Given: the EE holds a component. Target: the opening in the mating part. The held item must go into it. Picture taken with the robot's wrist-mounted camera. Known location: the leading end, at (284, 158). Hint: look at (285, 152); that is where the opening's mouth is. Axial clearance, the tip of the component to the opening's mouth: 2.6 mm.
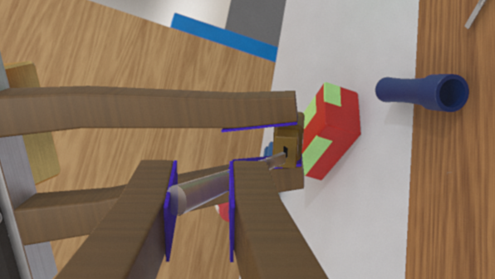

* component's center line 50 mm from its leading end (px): (222, 182)
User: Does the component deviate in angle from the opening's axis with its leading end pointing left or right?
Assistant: right
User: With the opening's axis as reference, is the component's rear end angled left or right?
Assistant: left
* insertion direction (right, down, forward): [0.15, -0.31, 0.94]
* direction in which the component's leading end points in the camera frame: [0.44, -0.16, 0.89]
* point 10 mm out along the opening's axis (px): (283, 160)
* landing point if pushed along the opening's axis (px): (284, 155)
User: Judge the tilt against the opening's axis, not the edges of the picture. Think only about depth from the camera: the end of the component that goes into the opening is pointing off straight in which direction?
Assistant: Away from the camera
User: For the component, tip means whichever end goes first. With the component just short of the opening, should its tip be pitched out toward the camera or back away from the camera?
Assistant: Out toward the camera
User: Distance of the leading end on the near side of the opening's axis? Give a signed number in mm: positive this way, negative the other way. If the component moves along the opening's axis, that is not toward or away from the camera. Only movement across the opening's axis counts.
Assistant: -1.3
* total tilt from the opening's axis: 19.2°
